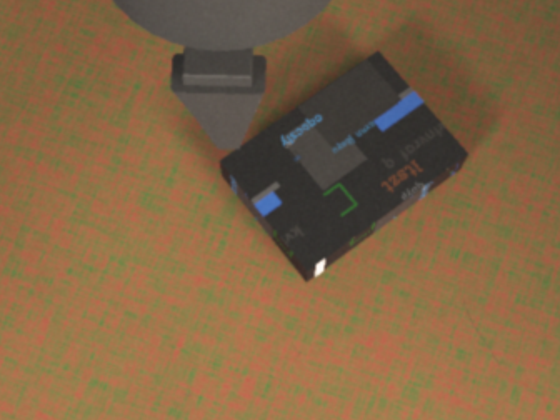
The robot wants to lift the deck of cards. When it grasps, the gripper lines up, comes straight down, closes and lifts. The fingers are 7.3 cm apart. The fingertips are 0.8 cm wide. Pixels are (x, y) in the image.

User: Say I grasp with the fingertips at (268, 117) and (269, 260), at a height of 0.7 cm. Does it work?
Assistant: No
